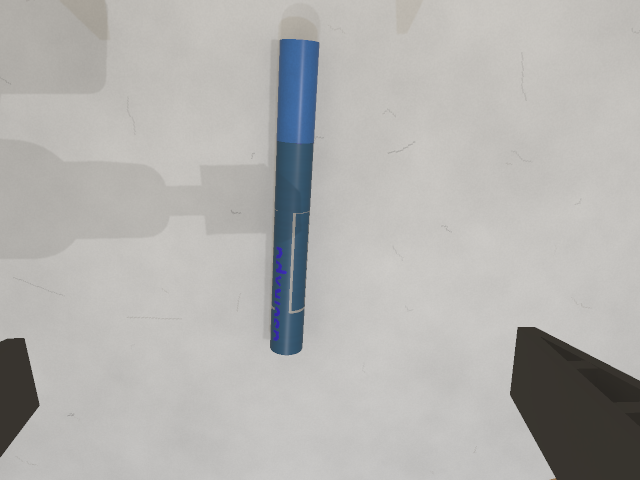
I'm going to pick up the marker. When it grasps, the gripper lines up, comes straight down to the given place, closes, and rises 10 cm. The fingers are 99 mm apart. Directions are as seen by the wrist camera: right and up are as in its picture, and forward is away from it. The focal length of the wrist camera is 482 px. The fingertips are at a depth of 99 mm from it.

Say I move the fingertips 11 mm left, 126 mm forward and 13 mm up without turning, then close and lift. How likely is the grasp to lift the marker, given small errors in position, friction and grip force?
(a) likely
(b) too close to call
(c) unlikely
b

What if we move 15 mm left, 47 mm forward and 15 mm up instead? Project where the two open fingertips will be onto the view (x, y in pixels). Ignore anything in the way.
(74, 280) and (400, 273)

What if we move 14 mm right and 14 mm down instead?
(101, 438) and (582, 427)

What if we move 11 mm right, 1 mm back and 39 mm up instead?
(83, 179) and (568, 169)
